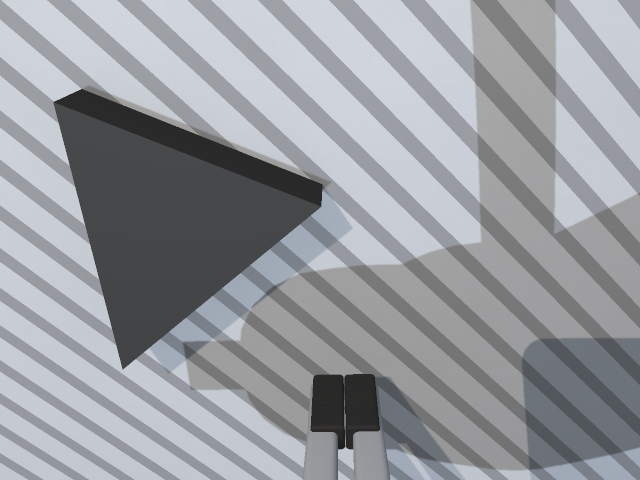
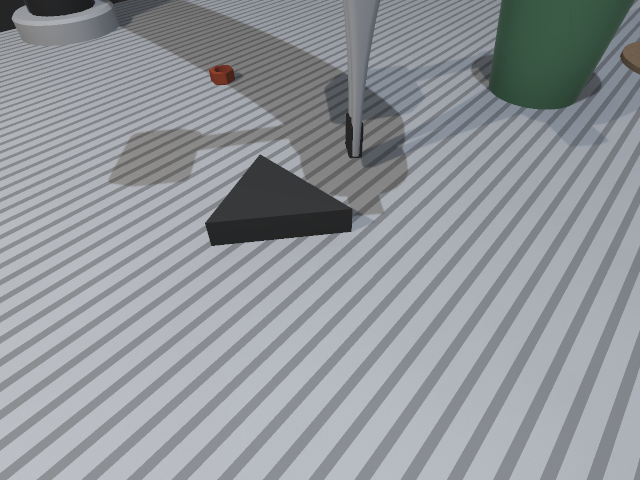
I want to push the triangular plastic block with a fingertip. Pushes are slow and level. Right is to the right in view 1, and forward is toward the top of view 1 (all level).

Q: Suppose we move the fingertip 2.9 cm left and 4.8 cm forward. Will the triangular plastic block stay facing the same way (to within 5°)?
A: No

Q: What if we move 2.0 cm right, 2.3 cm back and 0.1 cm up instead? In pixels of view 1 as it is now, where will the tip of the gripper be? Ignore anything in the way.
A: (416, 455)

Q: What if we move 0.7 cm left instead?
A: (314, 384)

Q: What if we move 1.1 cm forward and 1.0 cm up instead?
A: (345, 373)
